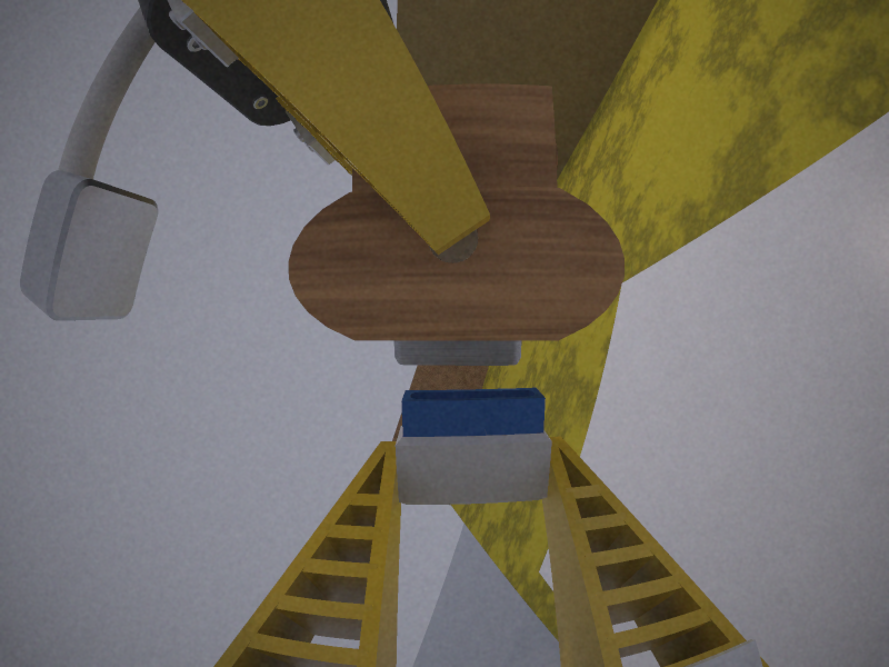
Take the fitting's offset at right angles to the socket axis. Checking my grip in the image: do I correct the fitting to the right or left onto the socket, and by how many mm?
Right, 3 mm
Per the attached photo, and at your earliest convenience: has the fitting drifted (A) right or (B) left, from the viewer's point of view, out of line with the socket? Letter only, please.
B
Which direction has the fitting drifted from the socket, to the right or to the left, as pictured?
It has drifted to the left.
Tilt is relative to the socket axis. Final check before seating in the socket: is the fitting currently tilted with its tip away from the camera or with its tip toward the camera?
It is tilted with its tip 5° away from the camera.
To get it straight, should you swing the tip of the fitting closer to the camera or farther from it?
closer
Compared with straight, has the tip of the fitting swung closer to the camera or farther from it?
farther
